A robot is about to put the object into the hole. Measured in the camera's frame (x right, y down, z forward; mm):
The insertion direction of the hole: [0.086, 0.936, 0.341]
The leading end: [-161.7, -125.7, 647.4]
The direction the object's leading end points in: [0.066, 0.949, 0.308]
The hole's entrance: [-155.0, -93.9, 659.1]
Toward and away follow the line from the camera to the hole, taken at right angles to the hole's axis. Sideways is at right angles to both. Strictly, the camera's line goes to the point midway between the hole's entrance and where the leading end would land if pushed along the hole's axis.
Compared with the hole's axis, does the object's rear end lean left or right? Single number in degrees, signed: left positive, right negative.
-2

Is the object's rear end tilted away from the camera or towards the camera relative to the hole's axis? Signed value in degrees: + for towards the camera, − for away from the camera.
-2

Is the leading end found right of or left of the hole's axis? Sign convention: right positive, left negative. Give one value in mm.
-3.7
